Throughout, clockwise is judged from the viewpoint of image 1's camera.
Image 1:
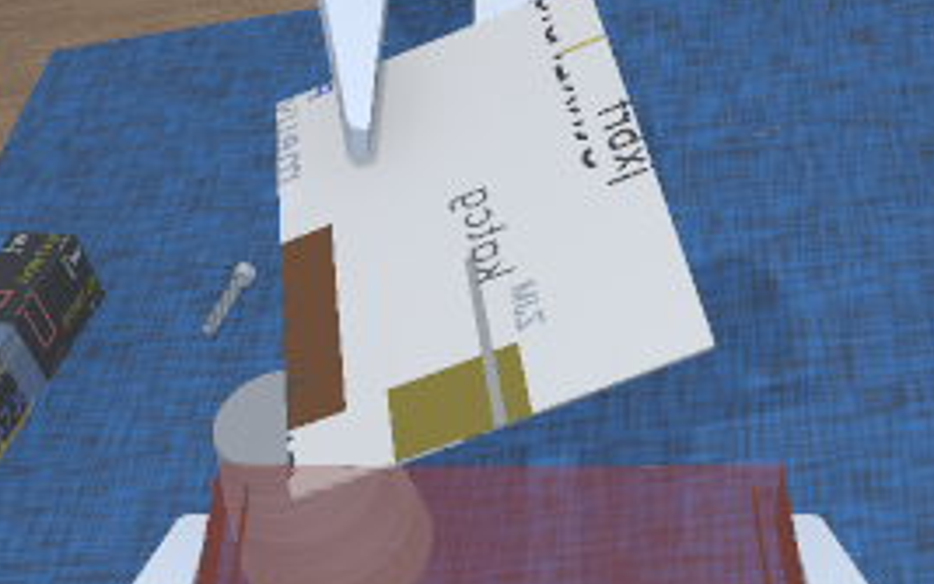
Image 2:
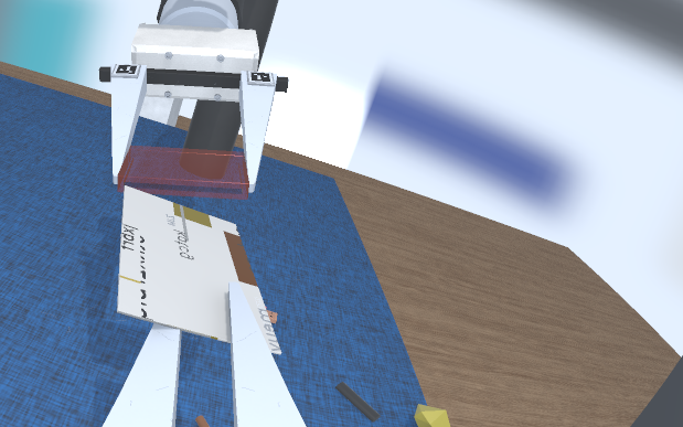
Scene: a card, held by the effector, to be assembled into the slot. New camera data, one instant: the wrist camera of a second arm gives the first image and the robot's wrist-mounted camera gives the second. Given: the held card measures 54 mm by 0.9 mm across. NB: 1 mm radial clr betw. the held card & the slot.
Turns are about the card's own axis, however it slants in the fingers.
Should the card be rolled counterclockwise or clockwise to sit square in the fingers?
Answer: Clockwise
